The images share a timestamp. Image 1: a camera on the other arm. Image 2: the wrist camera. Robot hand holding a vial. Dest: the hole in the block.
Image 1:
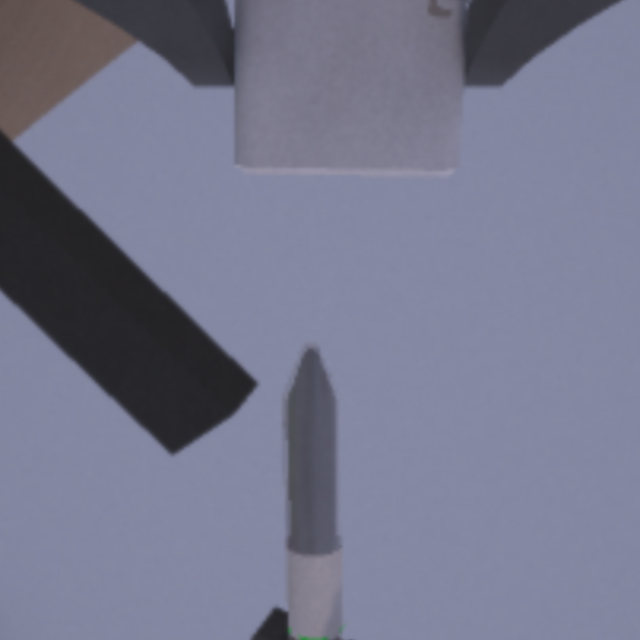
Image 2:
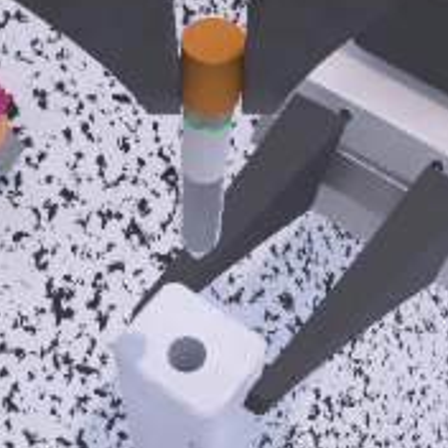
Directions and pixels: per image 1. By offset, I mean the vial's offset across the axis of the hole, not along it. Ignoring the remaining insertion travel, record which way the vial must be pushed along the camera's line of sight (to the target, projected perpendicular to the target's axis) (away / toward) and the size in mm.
Away, 10.6 mm
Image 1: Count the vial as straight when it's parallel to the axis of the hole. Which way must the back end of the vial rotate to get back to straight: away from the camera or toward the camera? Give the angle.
Away from the camera, 2°
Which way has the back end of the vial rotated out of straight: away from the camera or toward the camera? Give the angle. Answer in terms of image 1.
Toward the camera, 2°
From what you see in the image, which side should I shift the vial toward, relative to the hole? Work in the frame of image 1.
The right
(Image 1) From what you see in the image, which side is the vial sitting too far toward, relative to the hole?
The left
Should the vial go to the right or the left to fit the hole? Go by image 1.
It should go to the right.
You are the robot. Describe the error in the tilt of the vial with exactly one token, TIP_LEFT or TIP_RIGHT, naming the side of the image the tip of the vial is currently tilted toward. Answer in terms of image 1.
TIP_LEFT
